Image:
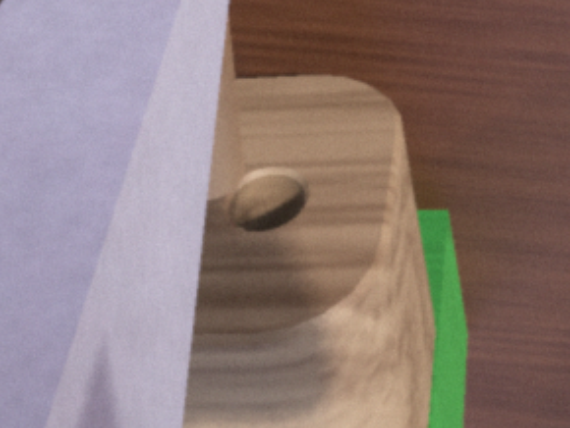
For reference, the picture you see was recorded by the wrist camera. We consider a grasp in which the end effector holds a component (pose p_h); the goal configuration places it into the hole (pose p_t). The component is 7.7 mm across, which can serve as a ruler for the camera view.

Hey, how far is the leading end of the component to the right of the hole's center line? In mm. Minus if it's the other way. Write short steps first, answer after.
Tip at (207, 174), hole at (266, 198)
Gap along the axis ≈ 10.2 mm
Pushed straight in, it lands at (225, 249)
Its miss has a component of 51.1 px left
Scale that way ≈ 9.45 px/mm
Offset = 51.1 / 9.45 = 5.4 mm
Final answer: -5.4
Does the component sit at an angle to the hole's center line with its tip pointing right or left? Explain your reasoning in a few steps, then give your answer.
Tip at (207, 174)
10 mm back along its center line: (197, 93)
If it were straight, that would be at (188, 96)
The difference has a component of 9.8 px right
At about 10.28 px/mm, that's 9.8 / 10.28 = 1.0 mm
Its back end leans asin(1.0 / 10) = 6° that way, so its tip points left
Final answer: Left
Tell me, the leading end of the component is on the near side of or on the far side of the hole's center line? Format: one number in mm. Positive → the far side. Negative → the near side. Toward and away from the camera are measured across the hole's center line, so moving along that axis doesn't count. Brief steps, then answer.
Tip at (207, 174), hole at (266, 198)
Gap along the axis ≈ 10.2 mm
Pushed straight in, it lands at (225, 249)
Its miss has a component of 36.2 px to the near side
Scale that way ≈ 6.59 px/mm
Offset = 36.2 / 6.59 = 5.5 mm
Final answer: -5.5
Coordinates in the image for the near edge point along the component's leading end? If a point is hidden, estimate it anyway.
(212, 199)
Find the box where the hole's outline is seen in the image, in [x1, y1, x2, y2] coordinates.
[228, 170, 304, 227]
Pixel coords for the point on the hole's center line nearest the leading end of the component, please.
(249, 125)
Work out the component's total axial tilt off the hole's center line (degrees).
5°
